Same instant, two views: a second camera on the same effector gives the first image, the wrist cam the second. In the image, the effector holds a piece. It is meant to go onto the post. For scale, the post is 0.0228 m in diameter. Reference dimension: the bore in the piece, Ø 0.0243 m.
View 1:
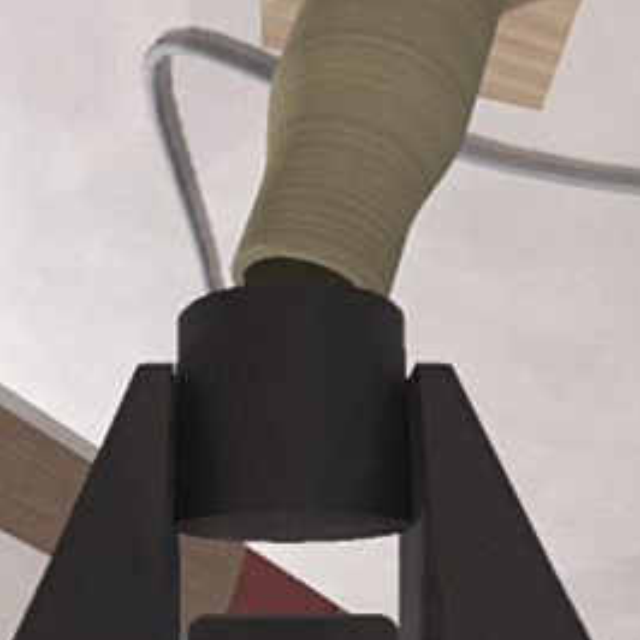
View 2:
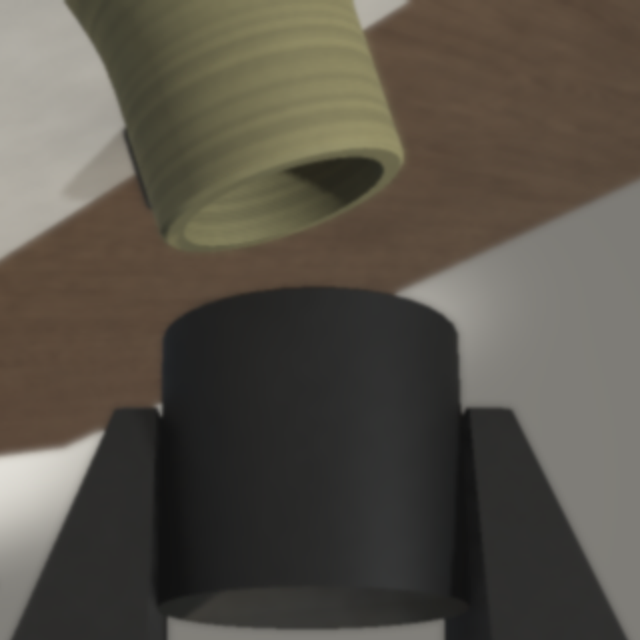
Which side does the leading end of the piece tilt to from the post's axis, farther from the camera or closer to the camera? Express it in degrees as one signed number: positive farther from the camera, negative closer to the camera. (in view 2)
11

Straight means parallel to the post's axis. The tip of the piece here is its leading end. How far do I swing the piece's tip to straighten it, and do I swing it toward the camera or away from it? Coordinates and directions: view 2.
11°, toward the camera
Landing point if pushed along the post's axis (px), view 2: [276, 241]
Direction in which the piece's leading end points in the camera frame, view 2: [0.00, -0.97, 0.24]
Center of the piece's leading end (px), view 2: [309, 341]
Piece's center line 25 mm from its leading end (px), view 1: [292, 517]

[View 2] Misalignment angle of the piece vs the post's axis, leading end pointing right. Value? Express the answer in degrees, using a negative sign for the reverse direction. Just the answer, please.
16
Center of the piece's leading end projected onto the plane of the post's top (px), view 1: [313, 253]

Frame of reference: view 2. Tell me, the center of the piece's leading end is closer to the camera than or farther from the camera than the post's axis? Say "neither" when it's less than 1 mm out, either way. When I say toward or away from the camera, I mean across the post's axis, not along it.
Farther

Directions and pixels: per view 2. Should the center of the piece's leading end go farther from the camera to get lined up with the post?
No
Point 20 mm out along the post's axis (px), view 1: [263, 420]
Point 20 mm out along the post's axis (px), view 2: [353, 414]
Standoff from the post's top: 11 mm
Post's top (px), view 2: [284, 203]
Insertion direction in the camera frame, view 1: [0.30, -0.88, 0.36]
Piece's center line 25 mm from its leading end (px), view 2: [312, 595]
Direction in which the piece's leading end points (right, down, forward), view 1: [0.00, -0.97, 0.24]
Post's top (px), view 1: [305, 295]
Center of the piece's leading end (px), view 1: [290, 321]

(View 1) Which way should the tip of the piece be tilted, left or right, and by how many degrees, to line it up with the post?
Right, 18 degrees

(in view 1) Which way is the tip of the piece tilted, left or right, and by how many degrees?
Left, 18 degrees
